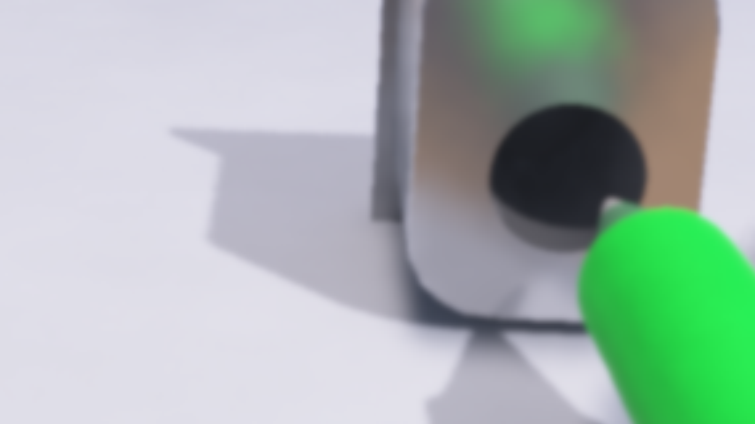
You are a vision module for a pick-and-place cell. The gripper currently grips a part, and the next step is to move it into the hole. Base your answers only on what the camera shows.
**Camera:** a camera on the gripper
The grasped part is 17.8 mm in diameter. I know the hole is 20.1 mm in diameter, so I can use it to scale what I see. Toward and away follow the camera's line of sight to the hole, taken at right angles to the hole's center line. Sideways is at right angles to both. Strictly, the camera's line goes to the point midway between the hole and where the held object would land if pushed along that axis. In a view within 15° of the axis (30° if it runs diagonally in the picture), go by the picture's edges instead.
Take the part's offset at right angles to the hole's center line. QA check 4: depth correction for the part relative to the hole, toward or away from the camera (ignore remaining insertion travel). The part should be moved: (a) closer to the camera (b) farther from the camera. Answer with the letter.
a

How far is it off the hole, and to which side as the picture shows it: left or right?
3.3 mm to the right

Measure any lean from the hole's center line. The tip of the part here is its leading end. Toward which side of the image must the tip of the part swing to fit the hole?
Right

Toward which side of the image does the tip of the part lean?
Left
